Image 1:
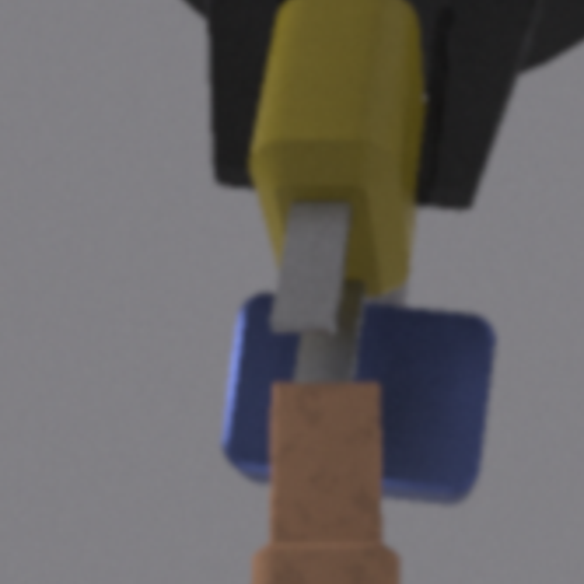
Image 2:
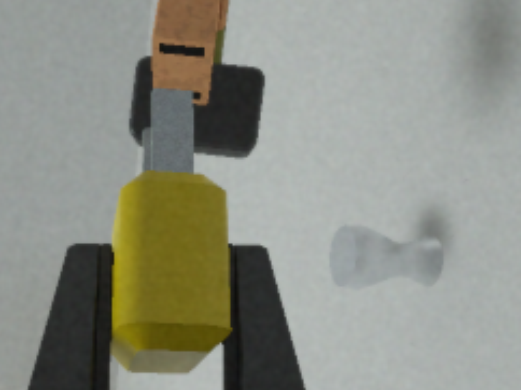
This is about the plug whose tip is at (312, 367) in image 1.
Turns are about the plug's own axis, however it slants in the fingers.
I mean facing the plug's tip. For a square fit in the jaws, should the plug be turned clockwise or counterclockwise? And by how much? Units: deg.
Clockwise, 8 degrees
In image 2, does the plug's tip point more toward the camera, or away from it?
Away
